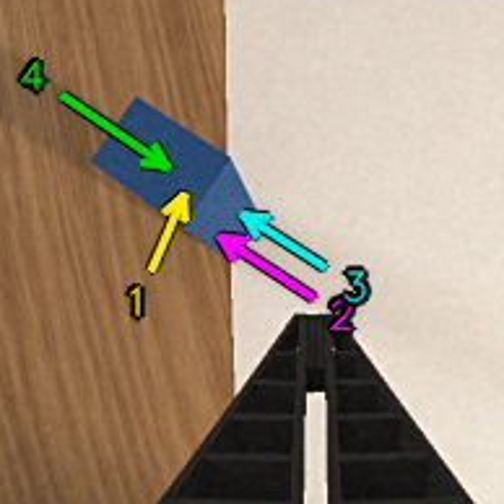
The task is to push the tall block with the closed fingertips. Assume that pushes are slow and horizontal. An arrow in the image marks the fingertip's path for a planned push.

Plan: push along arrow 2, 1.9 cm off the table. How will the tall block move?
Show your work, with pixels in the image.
The push goes from (311, 296) to (220, 237).
In the image, it goes mostly left.
The center of mass is at (190, 193). Projected to the push's height, it's at (205, 209).
The push's line passes below the center of mass.
Pushing left, below the center of mass, turns it clockwise.
Answer: It slides, and turns clockwise by about 10° (seen from above).
